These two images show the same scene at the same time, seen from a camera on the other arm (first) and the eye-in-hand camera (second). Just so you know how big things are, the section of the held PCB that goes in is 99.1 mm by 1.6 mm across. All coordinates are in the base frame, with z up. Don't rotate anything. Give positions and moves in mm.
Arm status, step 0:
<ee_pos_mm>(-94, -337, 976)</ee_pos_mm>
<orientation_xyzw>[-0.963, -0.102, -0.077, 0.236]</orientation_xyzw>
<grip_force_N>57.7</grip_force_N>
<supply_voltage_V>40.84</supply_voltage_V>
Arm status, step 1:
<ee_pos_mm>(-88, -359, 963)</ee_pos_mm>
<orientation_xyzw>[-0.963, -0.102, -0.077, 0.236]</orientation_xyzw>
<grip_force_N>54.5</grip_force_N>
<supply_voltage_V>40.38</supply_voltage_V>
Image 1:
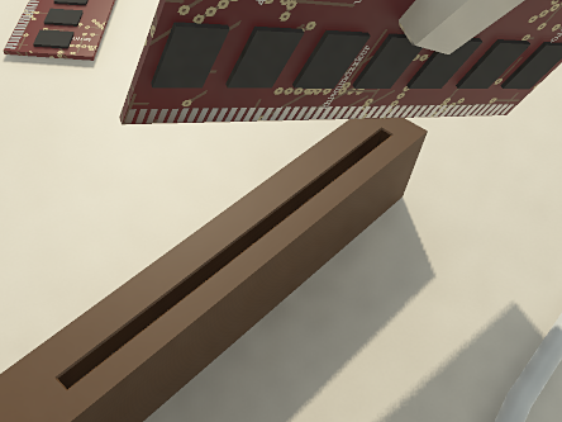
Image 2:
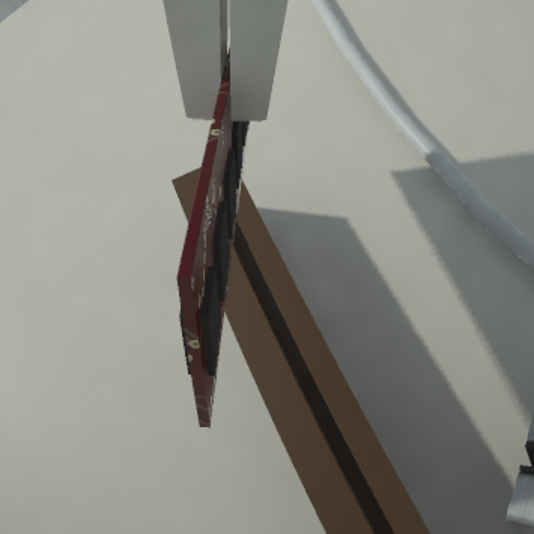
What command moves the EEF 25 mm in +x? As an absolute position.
(-63, -359, 963)
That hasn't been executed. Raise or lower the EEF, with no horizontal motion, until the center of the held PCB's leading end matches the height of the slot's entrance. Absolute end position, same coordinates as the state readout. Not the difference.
(-88, -359, 943)
